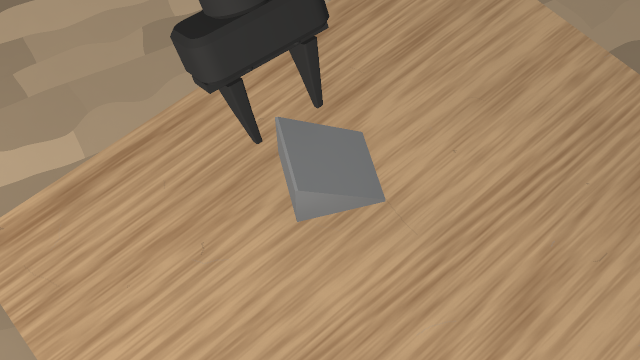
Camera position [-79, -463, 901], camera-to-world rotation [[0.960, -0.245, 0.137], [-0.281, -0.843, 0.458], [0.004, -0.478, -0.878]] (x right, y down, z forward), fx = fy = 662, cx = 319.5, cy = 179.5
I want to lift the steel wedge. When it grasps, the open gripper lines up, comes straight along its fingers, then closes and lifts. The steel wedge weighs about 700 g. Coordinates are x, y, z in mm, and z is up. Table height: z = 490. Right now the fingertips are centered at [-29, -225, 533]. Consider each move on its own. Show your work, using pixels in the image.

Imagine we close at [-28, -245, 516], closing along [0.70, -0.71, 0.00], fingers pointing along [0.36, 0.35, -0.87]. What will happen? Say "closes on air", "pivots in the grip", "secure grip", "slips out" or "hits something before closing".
Open fingertips: [271, 148] and [328, 175]
Their height above the table: 26 mm
Way in: a finger hits the steel wedge at [324, 179].
Answer: hits something before closing

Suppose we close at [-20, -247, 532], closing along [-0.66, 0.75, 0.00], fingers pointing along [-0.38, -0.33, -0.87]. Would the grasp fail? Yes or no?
Open fingertips: [283, 133] and [340, 164]
Their height above the table: 42 mm
Way in: a finger hits the steel wedge at [282, 126].
Answer: Yes

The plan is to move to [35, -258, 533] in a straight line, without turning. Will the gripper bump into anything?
Path of the gripper's tip: [288, 123] to [397, 142]
Height above the table: 43 mm to 43 mm
After 13 mm, a finger hits the steel wedge at [282, 144].
Answer: Yes
